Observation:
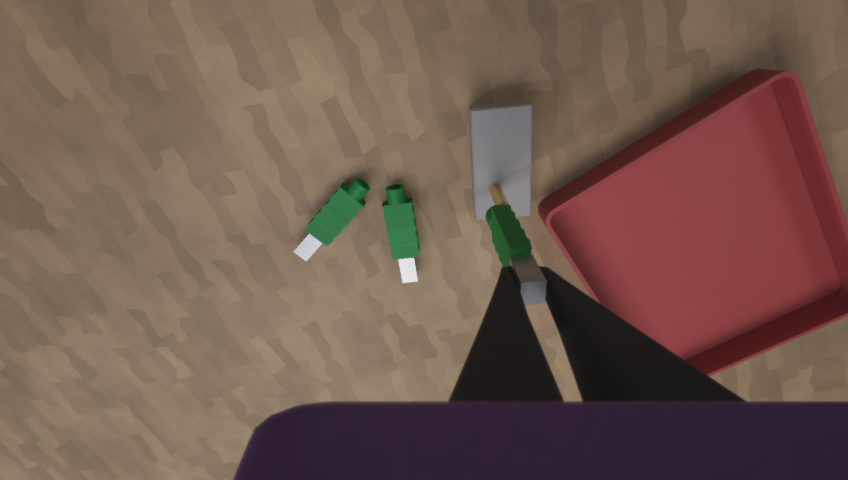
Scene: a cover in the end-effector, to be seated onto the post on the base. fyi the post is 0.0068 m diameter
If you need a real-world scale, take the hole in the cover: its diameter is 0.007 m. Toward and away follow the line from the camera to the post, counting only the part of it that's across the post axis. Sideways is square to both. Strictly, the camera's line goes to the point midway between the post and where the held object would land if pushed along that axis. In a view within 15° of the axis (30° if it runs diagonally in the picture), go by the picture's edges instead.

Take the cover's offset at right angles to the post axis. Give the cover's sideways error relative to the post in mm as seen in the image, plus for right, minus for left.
-3.9 mm

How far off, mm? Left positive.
3.9 mm

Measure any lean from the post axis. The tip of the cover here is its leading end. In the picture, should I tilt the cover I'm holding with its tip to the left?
No

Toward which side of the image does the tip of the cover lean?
Left

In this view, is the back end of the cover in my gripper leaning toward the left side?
No

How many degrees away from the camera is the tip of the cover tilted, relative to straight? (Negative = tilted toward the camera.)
-5.2°

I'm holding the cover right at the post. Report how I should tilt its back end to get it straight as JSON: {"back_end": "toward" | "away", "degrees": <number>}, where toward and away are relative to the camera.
{"back_end": "toward", "degrees": 5.2}
